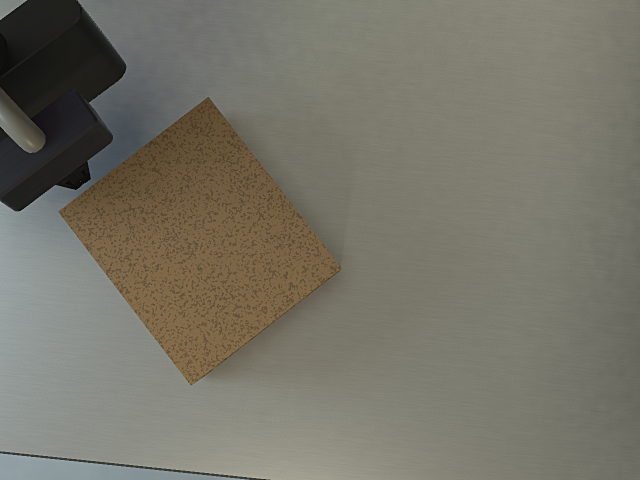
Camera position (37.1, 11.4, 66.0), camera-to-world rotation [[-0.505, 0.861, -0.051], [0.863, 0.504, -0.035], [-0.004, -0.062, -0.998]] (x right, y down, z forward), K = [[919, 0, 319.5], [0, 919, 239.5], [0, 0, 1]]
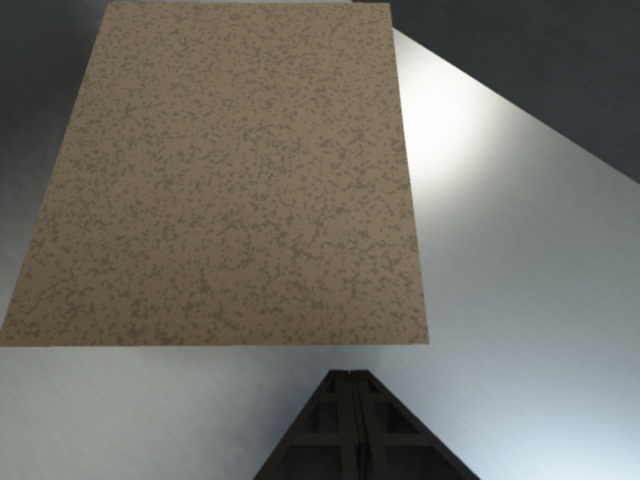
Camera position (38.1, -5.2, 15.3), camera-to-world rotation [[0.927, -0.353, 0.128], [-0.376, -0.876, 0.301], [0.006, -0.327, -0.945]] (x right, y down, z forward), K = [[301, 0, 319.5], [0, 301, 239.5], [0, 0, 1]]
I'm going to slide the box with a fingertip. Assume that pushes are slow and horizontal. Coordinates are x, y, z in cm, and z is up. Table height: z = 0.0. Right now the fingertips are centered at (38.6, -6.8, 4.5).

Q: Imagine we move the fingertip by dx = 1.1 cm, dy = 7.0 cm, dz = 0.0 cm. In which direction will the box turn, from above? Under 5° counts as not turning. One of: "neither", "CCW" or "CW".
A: CCW

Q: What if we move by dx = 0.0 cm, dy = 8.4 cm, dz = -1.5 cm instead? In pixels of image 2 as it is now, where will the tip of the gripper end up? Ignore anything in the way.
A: (270, 194)

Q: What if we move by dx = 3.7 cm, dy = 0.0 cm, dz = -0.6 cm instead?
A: (441, 343)

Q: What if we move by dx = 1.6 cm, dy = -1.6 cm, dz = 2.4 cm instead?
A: (446, 445)

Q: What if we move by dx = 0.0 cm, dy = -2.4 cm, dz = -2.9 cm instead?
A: (366, 442)

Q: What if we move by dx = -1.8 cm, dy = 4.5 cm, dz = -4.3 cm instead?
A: (271, 298)

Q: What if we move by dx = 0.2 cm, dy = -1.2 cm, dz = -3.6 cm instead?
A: (356, 404)
